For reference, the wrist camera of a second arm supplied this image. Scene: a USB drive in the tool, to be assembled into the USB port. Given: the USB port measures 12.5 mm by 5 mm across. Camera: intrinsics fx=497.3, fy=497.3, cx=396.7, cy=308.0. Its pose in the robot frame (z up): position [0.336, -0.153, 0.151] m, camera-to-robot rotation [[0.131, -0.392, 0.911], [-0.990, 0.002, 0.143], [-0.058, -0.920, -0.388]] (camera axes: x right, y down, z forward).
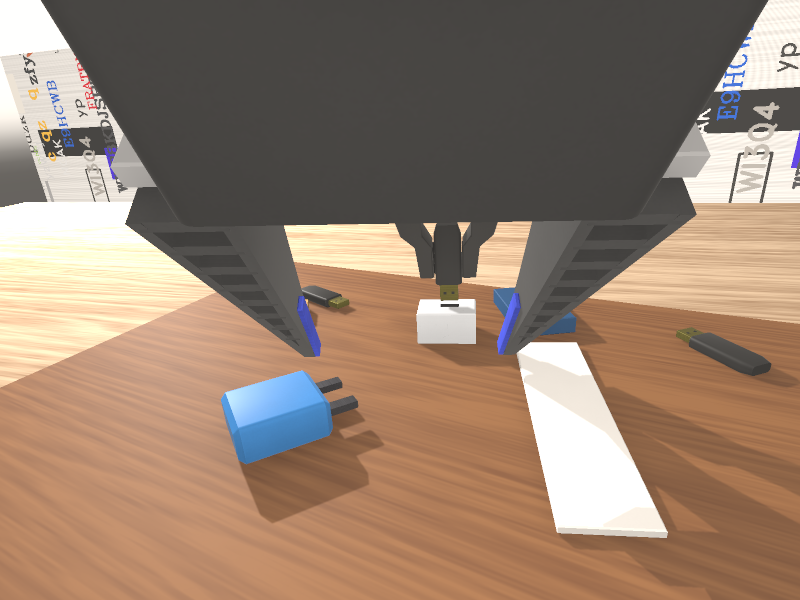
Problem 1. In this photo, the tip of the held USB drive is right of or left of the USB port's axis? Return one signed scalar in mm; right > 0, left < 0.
-0.1

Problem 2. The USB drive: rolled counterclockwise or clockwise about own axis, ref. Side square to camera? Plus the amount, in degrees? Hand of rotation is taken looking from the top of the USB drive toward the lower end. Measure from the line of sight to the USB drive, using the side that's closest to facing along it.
Clockwise, 2°

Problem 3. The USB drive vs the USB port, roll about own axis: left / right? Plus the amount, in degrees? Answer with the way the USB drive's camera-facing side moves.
Right, 1°

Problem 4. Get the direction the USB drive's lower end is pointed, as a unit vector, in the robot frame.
[0.05, -0.01, -1.00]

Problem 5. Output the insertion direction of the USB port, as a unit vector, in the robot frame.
[0.00, 0.00, -1.00]

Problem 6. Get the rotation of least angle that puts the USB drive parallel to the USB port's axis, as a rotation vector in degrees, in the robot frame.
[1, 3, 0]
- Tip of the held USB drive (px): x=449, y=299
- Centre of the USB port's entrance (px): x=449, y=305
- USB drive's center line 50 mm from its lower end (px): x=446, y=227
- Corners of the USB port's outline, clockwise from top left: x=440, y=304, x=459, y=303, x=458, y=306, x=440, y=306
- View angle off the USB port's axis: 67°
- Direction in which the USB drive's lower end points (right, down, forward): [0.08, 0.90, 0.43]
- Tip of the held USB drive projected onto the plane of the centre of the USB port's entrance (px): x=449, y=304
